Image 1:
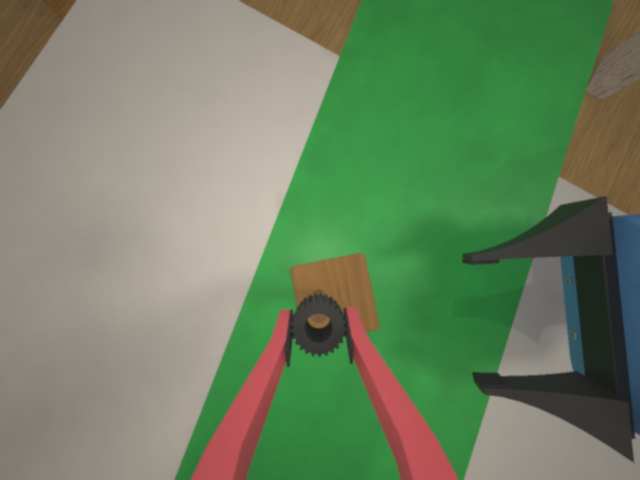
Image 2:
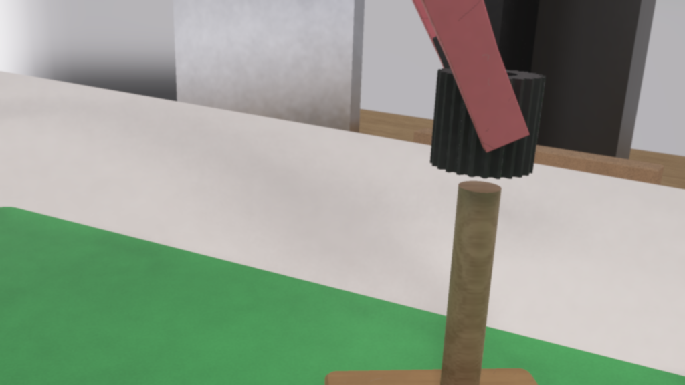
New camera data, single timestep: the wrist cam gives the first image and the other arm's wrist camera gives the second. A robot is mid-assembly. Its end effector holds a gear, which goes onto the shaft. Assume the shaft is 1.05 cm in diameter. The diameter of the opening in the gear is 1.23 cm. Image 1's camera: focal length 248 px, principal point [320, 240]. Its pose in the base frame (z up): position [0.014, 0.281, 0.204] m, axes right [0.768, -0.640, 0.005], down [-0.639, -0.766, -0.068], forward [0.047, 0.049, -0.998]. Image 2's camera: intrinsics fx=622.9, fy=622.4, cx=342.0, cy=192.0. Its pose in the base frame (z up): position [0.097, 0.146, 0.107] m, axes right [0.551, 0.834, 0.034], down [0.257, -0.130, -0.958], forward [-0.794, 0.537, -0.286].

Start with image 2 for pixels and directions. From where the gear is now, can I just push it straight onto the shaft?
Yes. It's lined up and straight, so guide it straight on.
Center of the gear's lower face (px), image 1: [318, 316]
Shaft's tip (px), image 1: [318, 313]
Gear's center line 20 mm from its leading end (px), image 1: [318, 326]
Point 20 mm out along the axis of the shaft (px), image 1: [318, 323]
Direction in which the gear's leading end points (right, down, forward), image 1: [0.00, 0.08, 1.00]
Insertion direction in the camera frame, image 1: [0.00, 0.07, 1.00]
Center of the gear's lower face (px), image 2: [480, 165]
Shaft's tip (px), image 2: [479, 186]
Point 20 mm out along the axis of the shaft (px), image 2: [488, 105]
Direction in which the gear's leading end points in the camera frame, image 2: [-0.04, 0.96, 0.29]
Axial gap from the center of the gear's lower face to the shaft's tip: 5.3 mm
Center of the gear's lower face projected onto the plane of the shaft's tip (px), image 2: [478, 186]
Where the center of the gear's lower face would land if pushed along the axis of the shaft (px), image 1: [318, 313]
